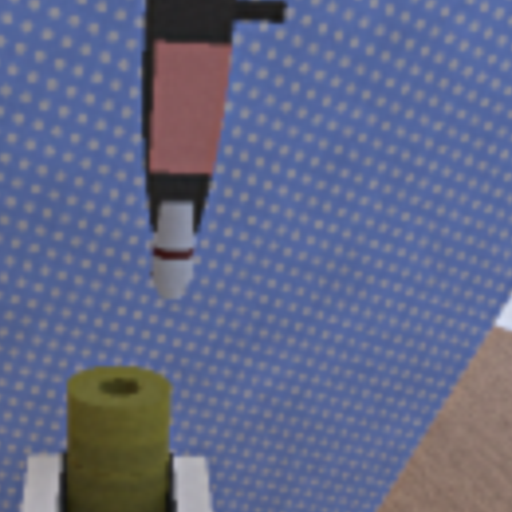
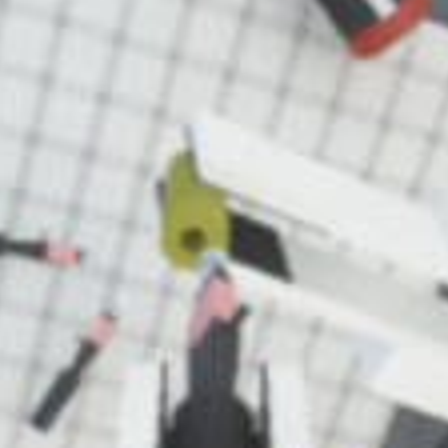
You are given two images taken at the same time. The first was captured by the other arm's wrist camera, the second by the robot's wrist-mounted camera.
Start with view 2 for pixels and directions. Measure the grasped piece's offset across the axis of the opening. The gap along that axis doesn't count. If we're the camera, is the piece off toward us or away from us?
toward us
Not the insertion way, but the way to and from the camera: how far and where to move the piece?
4 mm farther from the camera
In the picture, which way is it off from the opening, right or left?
right
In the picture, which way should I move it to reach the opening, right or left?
left
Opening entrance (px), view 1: (119, 385)
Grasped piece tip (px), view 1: (169, 296)
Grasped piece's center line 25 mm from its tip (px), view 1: (188, 18)
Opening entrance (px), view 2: (193, 241)
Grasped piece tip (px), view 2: (213, 254)
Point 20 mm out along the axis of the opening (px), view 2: (190, 310)
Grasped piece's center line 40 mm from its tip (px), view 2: (212, 421)
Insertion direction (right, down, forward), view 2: [0.01, -0.61, 0.80]
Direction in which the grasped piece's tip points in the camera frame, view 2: [0.01, -0.59, 0.81]
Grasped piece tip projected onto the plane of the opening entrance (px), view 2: (214, 222)
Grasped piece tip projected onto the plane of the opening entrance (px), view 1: (164, 391)
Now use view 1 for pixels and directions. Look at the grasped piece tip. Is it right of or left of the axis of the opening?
Right
